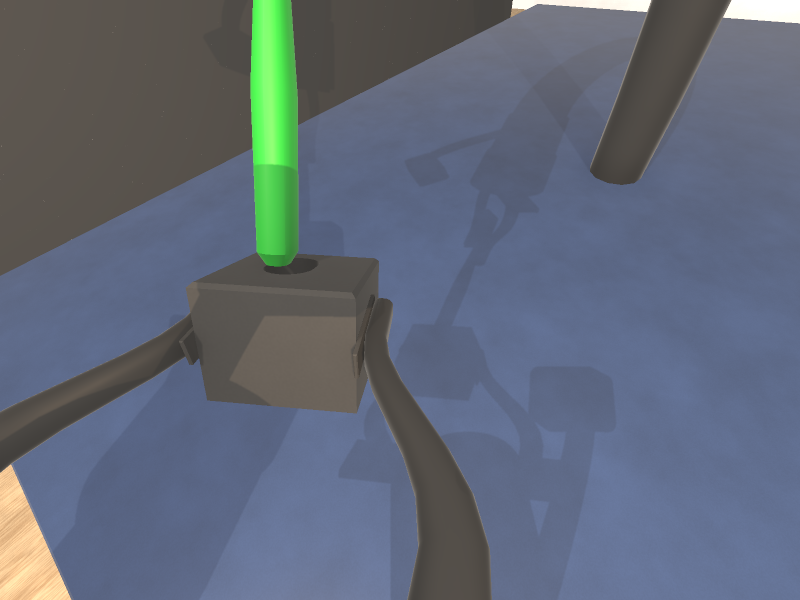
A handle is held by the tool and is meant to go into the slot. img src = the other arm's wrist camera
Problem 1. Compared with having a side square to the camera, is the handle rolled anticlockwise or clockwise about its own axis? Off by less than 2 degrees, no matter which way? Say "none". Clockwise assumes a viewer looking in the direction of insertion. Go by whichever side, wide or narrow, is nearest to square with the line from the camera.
Clockwise
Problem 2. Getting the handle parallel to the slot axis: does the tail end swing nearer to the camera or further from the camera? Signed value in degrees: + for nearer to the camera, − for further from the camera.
3
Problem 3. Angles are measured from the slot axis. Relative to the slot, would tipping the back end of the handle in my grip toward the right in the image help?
No
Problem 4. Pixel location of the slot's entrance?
[292, 265]
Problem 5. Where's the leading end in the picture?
[278, 263]
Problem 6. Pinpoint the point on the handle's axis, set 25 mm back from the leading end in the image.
[276, 179]
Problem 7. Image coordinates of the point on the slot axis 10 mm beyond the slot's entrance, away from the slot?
[289, 234]
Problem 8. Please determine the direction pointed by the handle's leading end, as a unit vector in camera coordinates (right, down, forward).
[-0.08, 0.96, 0.28]
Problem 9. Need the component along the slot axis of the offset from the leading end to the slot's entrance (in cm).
0.07 cm
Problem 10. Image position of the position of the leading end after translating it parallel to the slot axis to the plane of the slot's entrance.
[278, 265]
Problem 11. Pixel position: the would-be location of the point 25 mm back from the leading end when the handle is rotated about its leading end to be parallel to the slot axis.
[271, 179]
